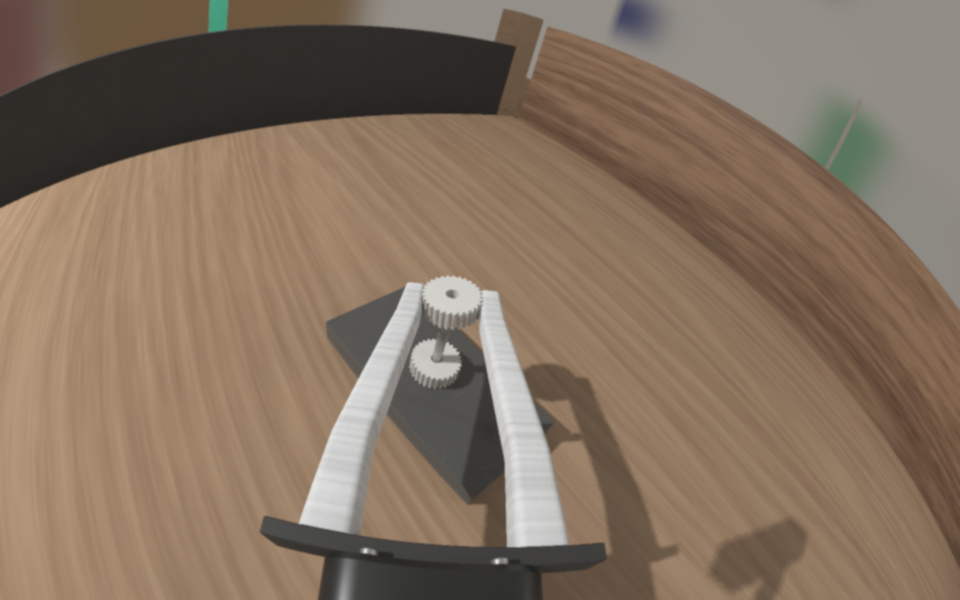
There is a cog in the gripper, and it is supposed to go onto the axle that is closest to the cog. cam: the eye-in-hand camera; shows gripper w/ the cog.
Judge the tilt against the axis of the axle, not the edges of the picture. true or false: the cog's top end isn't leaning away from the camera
false

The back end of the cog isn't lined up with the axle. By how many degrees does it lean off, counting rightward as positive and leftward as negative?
-6°

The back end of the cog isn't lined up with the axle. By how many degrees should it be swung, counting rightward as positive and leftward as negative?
+6°

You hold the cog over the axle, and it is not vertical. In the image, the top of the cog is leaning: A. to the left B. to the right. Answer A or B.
A
